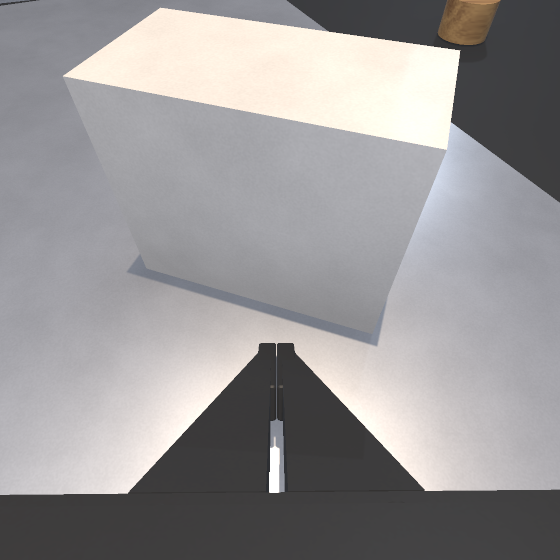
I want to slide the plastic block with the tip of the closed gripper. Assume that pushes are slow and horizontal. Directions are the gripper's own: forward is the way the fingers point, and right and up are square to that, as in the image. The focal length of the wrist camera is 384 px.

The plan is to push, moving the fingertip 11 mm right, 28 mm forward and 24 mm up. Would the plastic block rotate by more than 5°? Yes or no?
Yes

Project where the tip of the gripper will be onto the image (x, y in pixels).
(302, 273)

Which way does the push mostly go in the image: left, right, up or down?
up

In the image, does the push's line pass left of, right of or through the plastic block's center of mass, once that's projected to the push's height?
Right of it
